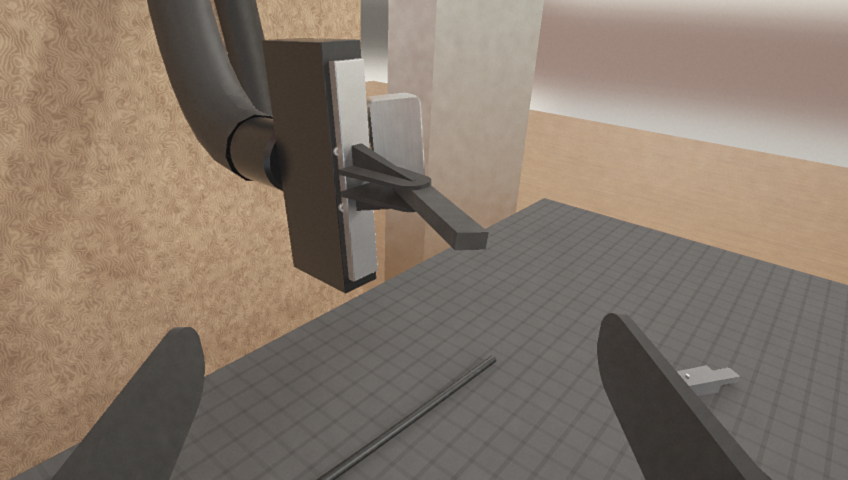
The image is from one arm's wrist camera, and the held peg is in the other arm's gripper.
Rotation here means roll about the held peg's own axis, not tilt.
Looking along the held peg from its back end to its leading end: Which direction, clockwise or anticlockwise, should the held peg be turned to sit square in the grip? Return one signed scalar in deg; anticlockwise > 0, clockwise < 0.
-9
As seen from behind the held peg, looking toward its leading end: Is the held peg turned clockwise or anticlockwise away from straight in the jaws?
Anticlockwise
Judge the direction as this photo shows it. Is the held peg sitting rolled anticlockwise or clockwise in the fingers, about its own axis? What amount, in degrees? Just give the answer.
Clockwise, 9°
